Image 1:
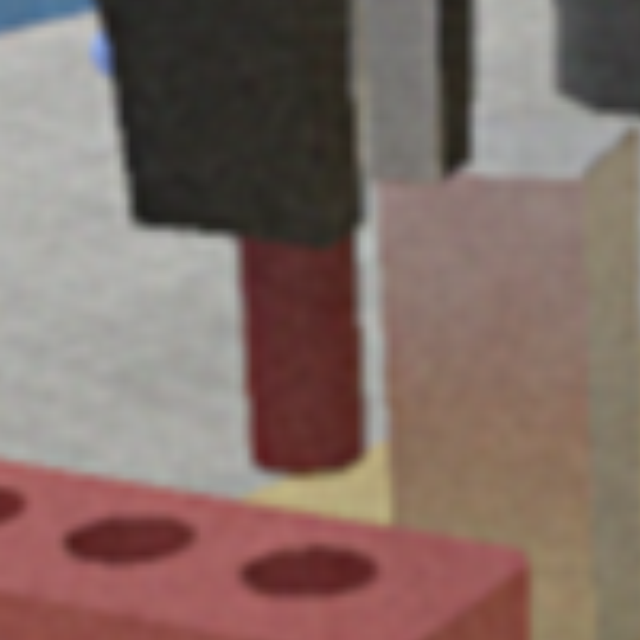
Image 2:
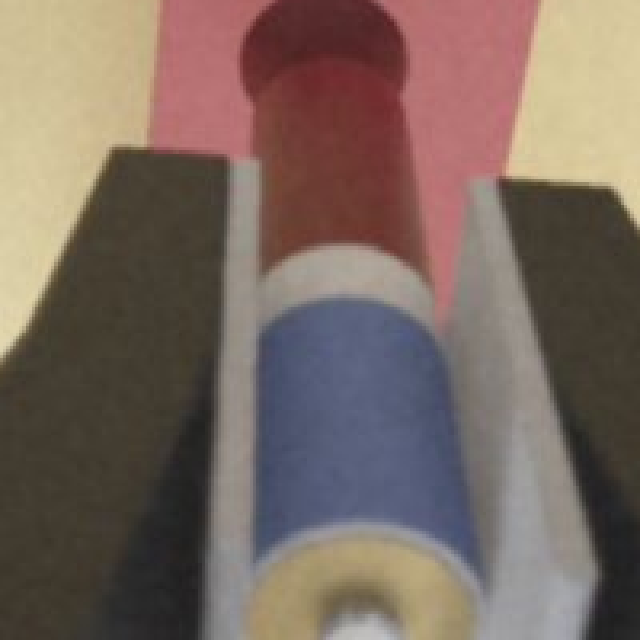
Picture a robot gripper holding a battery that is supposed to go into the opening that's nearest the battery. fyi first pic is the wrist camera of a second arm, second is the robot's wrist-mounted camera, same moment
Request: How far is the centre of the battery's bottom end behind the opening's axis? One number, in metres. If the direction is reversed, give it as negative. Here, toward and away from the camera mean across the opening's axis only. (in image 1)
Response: 0.000
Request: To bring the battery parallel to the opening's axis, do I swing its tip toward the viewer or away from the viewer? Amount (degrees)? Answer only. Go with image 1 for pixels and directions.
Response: 0°
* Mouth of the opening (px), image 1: (309, 572)
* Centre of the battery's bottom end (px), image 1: (309, 459)
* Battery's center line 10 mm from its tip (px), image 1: (302, 350)
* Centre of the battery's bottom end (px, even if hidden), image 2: (328, 125)
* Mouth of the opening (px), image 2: (323, 65)
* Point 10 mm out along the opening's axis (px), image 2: (327, 128)
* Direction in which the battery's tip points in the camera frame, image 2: [0.04, -0.40, 0.92]
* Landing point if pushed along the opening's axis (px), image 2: (324, 57)
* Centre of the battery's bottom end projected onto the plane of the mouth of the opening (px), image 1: (315, 573)
